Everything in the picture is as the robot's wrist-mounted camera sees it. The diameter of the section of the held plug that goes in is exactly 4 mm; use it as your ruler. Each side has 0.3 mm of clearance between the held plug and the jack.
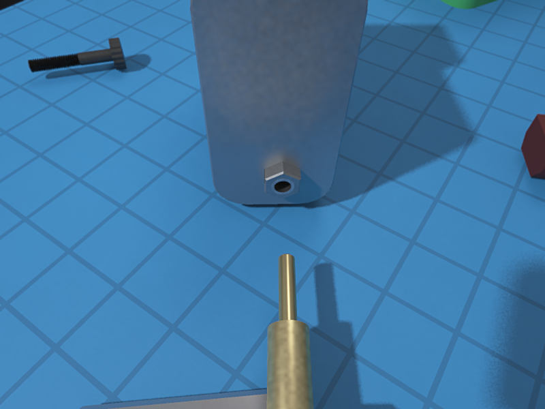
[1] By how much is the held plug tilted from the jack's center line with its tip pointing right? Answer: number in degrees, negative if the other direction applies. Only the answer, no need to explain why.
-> 2
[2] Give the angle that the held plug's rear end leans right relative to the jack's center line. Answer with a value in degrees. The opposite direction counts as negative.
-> -2
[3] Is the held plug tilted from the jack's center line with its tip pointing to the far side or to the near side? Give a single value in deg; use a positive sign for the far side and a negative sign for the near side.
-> 0
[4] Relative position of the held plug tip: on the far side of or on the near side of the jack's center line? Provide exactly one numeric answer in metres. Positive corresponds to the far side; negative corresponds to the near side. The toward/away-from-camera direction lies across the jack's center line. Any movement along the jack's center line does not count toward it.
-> 0.002
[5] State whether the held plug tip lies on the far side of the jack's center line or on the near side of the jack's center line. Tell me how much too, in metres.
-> 0.002 m to the far side
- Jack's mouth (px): [282, 186]
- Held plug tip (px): [286, 256]
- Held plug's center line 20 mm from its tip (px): [288, 337]
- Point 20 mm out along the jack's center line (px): [286, 249]
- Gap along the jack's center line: 0.020 m
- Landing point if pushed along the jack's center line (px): [282, 192]
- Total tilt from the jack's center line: 2°
